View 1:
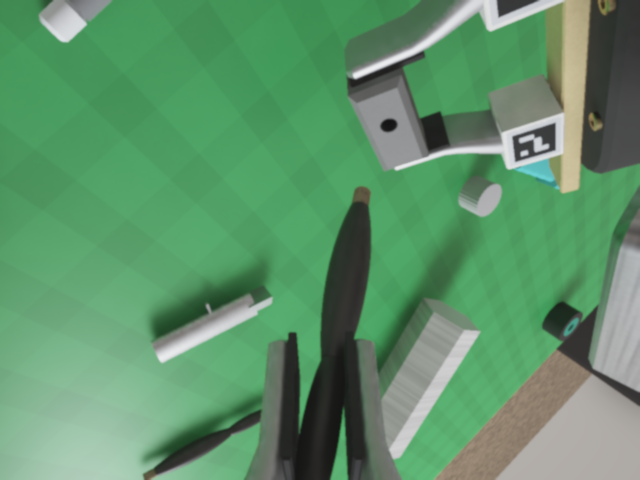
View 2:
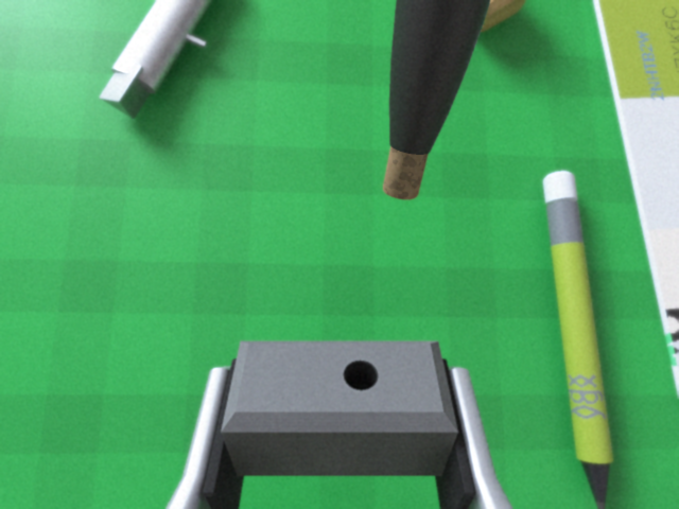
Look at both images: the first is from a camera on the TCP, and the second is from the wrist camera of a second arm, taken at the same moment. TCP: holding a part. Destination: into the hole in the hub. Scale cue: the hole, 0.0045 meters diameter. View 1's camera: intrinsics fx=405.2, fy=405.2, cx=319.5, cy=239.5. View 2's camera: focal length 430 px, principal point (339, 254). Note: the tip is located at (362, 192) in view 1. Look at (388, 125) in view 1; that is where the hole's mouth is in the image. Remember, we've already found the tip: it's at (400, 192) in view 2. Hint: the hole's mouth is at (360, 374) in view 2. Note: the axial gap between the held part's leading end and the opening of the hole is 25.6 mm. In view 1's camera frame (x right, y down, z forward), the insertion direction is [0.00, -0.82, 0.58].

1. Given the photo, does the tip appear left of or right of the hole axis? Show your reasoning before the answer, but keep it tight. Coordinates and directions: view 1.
Tip at (362, 192), hole at (388, 125)
Gap along the axis ≈ 25.6 mm
Pushed straight in, it lands at (357, 124)
Its miss has a component of 31.2 px left
Scale that way ≈ 3.57 px/mm
Offset = 31.2 / 3.57 = 8.7 mm
Answer: Left
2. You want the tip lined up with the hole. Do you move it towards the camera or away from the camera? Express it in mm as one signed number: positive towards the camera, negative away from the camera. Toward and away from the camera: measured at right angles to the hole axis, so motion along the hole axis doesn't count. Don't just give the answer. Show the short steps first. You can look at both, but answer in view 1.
View 1: tip at (362, 192), hole at (388, 125)
View 2: tip at (400, 192), hole at (360, 374)
Let g be the gap along the axis, d the offset away from view 1's camera, and s the offset to the right in view 1
s ≈ -8.7 mm
In view 1 it looks 14.5 mm out along the axis: 0.64 g + 0.77 d + 0.04 s = 14.5
In view 2 it looks 3.4 mm across the axis (right is positive): -0.99 d - 0.16 s = 3.4
Solving: g = 25.6 mm, d = -2.0 mm
Answer: -2.0
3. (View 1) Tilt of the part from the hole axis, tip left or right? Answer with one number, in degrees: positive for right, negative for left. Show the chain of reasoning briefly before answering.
Tip at (362, 192)
50 mm back along its center line: (326, 395)
If it were straight, that would be at (378, 404)
The difference has a component of 48.4 px left
At about 5.7 px/mm, that's 48.4 / 5.7 = 8.5 mm
Its rear end leans asin(8.5 / 50) = 10° that way, so its tip points right
Answer: 10
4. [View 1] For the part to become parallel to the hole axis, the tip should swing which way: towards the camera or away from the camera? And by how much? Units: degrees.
5° towards
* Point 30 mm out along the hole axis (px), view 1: (400, 206)
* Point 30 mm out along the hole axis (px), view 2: (370, 198)
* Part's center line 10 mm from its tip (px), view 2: (419, 105)
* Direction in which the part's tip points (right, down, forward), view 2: [-0.12, 0.83, 0.54]
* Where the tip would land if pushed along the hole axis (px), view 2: (385, 330)
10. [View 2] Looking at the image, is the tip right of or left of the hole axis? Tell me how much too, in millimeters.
3.0 mm right
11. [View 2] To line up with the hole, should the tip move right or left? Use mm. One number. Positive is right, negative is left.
-3.0
